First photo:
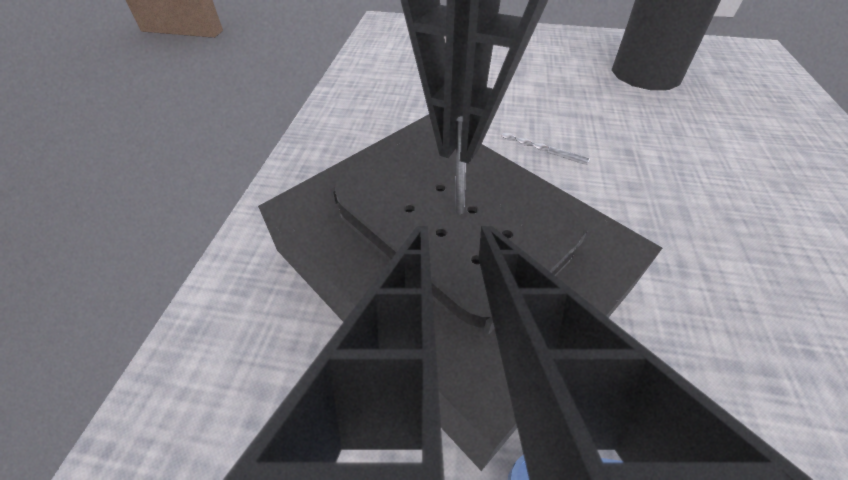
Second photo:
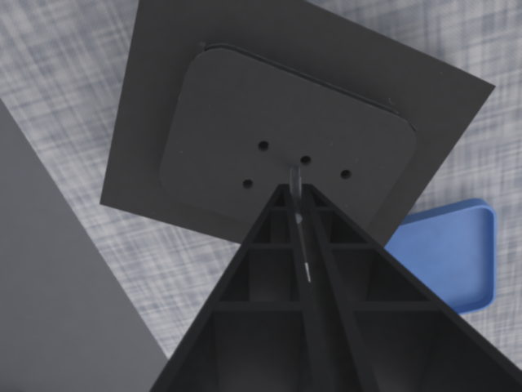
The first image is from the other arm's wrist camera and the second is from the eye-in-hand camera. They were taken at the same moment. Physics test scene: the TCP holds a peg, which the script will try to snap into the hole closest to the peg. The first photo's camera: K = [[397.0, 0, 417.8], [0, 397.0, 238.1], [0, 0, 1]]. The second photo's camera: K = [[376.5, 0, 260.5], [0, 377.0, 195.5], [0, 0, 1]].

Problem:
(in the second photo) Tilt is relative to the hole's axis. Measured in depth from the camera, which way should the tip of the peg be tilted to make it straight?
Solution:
Toward the camera

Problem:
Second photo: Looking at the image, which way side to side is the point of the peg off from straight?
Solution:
Right

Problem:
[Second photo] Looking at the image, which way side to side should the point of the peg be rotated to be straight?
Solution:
Left

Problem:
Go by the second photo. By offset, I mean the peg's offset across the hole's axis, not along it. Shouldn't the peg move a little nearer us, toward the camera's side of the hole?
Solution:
Yes

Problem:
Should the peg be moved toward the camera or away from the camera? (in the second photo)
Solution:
toward the camera

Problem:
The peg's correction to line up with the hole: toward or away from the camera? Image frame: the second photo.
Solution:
Toward

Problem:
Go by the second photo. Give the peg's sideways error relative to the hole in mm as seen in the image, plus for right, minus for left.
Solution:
-7 mm
